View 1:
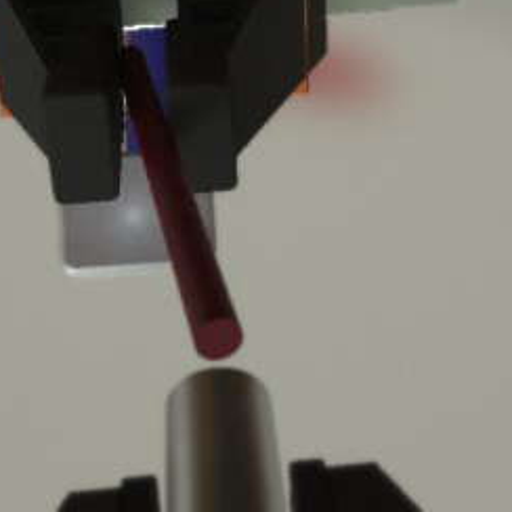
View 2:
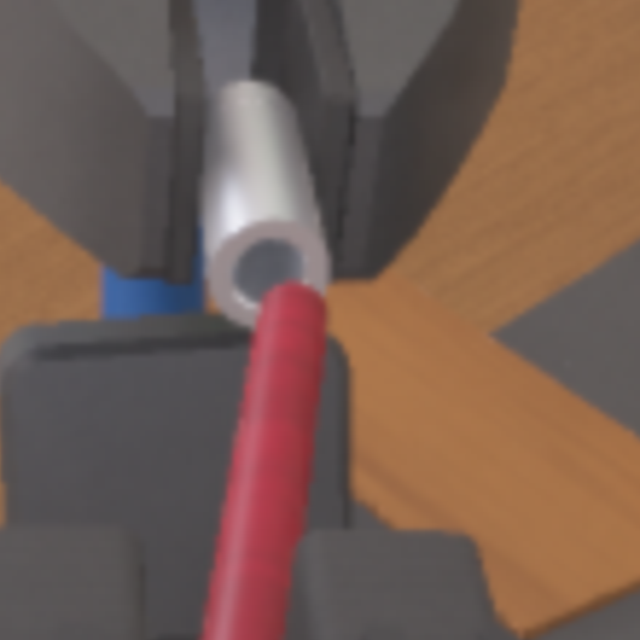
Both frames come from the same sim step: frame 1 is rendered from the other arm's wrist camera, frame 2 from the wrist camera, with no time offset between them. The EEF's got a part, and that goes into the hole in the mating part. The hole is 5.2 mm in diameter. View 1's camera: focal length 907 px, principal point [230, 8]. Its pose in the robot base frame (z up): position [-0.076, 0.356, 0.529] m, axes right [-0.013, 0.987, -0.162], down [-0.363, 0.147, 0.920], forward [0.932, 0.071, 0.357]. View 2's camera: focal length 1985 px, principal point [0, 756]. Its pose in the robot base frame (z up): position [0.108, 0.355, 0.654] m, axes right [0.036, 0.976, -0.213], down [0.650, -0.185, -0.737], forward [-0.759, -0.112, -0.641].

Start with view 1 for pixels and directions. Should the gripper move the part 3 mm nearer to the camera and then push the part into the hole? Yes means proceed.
No. Swing the part's rear end 9° to the right, pivoting on its tip. Then make that move, and push it straight in.
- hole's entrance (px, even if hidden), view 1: [218, 409]
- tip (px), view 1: [218, 340]
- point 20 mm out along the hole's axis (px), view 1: [206, 253]
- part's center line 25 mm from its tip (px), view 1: [173, 196]
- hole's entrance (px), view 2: [269, 275]
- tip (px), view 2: [293, 315]
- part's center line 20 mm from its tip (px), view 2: [270, 473]
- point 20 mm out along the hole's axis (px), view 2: [294, 424]
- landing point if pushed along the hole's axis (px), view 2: [279, 241]
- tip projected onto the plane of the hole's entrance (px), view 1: [226, 433]
